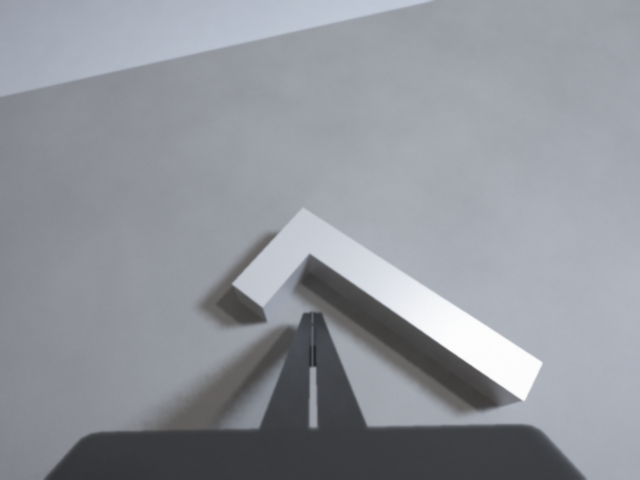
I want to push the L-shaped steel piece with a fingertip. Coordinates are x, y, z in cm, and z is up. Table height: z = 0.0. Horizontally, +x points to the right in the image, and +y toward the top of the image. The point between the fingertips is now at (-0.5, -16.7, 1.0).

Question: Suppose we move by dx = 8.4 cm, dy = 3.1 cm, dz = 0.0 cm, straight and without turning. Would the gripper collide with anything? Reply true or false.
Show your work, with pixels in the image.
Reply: Path of the gripper's tip: (312, 320) to (498, 255)
Height above the table: 1.0 cm to 1.0 cm
After 1.9 cm, a finger hits the L-shaped steel piece at (364, 297).
Answer: true

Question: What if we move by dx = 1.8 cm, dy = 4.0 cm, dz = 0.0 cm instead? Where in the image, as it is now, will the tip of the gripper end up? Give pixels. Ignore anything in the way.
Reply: (351, 236)
